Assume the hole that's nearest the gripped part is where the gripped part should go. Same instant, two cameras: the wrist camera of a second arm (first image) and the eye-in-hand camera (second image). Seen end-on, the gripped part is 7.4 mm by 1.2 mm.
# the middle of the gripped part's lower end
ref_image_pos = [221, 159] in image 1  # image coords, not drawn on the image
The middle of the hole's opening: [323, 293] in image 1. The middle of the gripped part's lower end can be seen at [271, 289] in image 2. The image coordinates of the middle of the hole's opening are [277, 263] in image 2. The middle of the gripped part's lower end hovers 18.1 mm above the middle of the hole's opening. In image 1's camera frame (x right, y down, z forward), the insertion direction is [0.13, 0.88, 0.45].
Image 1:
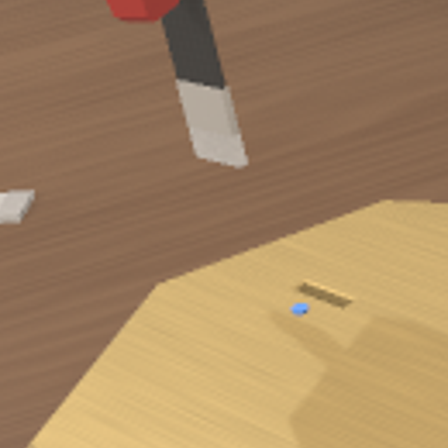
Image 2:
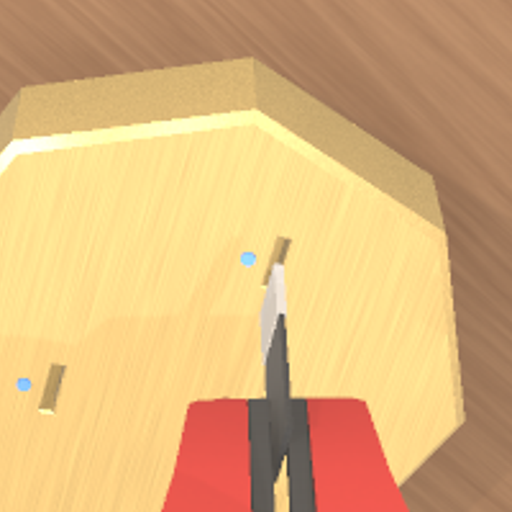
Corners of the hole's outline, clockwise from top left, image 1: [294, 288], [305, 280], [353, 298], [342, 306]

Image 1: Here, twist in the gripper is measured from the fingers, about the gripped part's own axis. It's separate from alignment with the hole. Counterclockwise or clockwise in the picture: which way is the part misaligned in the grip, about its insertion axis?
clockwise
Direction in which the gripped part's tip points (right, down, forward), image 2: [-0.01, -0.36, 0.93]
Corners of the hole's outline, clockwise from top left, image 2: [278, 238], [291, 240], [275, 289], [262, 286]
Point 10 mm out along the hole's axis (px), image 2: [280, 310]
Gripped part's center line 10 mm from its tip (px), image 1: [201, 83]

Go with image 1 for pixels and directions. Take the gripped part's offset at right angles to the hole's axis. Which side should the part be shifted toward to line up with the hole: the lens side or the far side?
the lens side

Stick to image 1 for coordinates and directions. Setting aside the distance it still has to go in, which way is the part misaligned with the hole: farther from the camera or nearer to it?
Farther
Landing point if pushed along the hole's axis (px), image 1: [250, 290]
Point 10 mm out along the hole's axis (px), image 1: [309, 221]

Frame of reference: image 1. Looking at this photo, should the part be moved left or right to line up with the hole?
It should be moved right.

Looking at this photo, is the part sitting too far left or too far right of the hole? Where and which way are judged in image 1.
It's sitting too far left.
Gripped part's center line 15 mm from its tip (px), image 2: [276, 366]

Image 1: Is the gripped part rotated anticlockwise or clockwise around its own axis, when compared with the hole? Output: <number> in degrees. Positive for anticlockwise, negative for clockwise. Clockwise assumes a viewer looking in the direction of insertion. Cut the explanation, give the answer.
2

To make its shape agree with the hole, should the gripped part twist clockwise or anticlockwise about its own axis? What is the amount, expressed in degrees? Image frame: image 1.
2° clockwise
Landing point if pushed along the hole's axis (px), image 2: [265, 205]
